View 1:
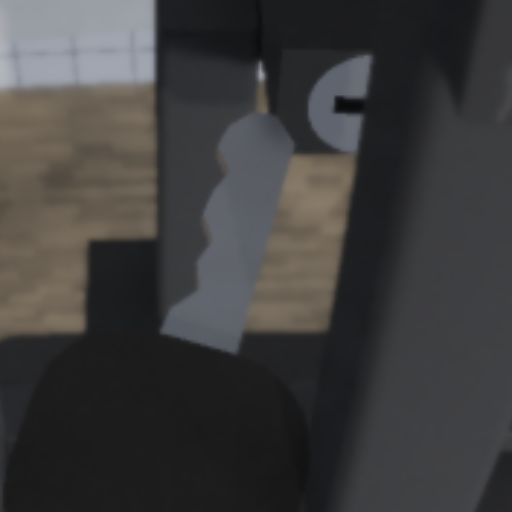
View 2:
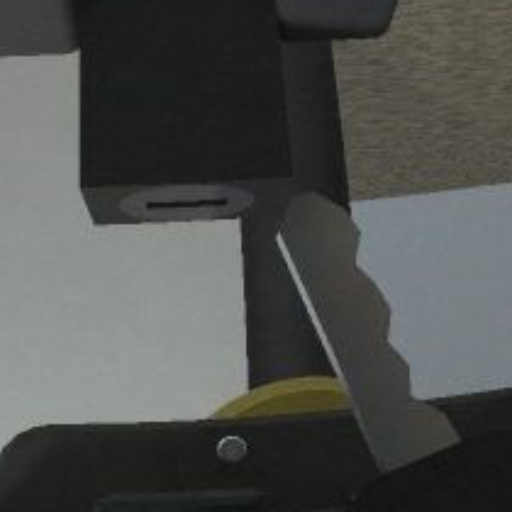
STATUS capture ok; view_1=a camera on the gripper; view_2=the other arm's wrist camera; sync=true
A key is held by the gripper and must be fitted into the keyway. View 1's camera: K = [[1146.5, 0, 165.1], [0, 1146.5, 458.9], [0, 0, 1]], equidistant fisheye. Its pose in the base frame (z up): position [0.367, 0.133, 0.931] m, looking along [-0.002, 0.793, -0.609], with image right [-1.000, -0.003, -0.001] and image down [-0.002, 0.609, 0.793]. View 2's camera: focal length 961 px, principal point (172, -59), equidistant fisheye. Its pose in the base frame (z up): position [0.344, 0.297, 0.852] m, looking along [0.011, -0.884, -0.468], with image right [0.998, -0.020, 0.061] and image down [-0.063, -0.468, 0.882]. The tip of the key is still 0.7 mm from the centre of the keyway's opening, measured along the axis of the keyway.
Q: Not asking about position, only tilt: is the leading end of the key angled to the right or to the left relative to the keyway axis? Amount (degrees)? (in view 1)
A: 18.6 deg right
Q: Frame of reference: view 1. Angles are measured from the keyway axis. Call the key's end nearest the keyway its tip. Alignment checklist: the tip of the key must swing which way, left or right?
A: left
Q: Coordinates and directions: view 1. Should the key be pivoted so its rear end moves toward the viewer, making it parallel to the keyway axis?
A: Yes
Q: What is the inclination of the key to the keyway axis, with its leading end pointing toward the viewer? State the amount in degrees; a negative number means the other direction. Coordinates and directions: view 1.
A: 8.1
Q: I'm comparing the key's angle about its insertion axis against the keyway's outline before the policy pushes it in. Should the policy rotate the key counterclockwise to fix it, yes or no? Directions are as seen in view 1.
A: Yes.
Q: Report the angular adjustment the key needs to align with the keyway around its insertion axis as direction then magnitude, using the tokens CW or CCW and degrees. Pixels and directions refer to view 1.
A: CCW 5.6
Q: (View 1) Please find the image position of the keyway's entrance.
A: (371, 105)
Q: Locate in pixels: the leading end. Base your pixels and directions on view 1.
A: (264, 118)
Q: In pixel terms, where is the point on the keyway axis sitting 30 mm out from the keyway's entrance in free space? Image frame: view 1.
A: (417, 318)
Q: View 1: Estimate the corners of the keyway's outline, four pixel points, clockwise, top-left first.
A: (335, 96), (410, 98), (407, 115), (332, 113)
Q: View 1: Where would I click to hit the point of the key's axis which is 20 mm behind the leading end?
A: (218, 273)
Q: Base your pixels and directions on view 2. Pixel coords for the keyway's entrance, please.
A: (187, 203)
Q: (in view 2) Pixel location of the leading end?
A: (301, 199)
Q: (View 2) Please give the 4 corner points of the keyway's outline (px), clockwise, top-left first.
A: (146, 202), (227, 198), (227, 204), (147, 208)
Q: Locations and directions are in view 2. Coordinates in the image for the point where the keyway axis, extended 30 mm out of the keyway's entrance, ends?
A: (202, 504)
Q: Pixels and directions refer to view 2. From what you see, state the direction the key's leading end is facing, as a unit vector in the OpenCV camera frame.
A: [-0.32, -0.68, 0.66]
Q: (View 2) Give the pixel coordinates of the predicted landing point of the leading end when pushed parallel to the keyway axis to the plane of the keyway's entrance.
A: (300, 192)
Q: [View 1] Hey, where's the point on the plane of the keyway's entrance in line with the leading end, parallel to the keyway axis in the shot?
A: (264, 114)
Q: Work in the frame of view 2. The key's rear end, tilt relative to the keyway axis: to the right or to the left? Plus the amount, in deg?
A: 17.0 deg right
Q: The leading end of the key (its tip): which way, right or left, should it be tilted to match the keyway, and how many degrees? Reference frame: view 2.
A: Right, 17.0°
